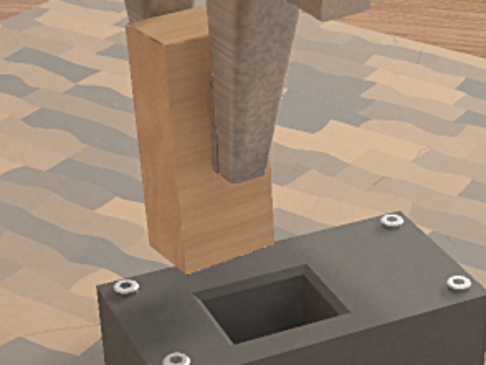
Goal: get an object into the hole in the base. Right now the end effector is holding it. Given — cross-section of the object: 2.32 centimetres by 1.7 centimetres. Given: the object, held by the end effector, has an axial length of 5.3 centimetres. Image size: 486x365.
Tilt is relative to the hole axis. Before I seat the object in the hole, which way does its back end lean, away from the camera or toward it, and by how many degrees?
Away from the camera, by 2.6 degrees.

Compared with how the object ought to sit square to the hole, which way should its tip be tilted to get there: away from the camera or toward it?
Away from the camera

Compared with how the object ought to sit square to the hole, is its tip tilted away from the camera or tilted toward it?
Toward it

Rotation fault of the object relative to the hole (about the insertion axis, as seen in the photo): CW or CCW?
CCW

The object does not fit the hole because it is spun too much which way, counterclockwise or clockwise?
counterclockwise

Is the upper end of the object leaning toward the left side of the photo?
Yes

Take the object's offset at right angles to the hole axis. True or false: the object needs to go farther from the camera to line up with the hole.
False

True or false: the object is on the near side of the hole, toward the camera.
False

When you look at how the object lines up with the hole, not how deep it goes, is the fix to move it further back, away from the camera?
No

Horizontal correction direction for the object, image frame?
right

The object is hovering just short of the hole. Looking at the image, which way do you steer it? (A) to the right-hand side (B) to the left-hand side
A

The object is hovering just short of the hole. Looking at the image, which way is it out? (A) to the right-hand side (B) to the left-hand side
B
